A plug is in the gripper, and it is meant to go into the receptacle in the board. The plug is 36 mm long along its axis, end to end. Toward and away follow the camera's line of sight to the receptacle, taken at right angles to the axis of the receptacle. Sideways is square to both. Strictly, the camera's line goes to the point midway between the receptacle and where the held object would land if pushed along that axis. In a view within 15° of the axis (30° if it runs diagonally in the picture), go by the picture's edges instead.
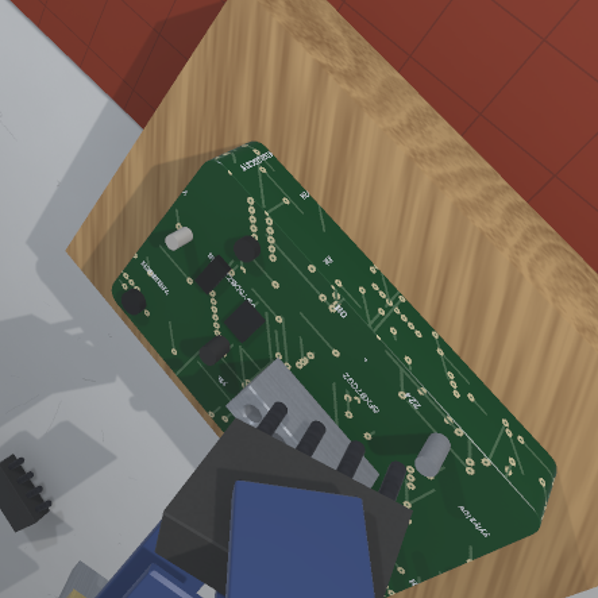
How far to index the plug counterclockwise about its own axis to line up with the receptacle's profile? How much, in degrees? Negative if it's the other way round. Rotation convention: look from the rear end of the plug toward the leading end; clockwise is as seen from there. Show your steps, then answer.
Across its leading end, its midline runs from (273, 405) to (405, 472)
Matched to the receptacle, that would run from (286, 385) to (389, 491)
So it's rolled about 26° counterclockwise
=> -26
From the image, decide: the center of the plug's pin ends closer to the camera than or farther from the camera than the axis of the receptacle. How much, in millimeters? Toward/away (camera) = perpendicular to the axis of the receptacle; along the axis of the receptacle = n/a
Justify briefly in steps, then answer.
Leading end at (337, 437), receptacle at (287, 457)
Gap along the axis ≈ 11.2 mm
Pushed straight in, it lands at (362, 404)
Its miss has a component of 88.9 px closer to the camera
Scale that way ≈ 3.34 px/mm
Offset = 88.9 / 3.34 = 26.6 mm
=> Closer, 26.6 mm
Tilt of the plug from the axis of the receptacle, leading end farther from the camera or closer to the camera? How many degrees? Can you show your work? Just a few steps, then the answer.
If it were straight, the plug would be seen about 46° from end-on
It's seen about 42° from end-on
Its rear end leans 46 - 42 = 4° closer to the camera, so its leading end points farther from the camera
=> Farther, 4 degrees
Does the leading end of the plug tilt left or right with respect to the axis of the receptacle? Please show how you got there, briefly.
Leading end at (337, 437)
10 mm back along its center line: (318, 472)
If it were straight, that would be at (312, 471)
The difference has a component of 6.1 px right
At about 6.0 px/mm, that's 6.1 / 6.0 = 1.0 mm
Its rear end leans asin(1.0 / 10) = 6° that way, so its leading end points left
=> Left
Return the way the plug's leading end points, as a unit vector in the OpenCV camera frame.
[0.42, -0.30, 0.86]
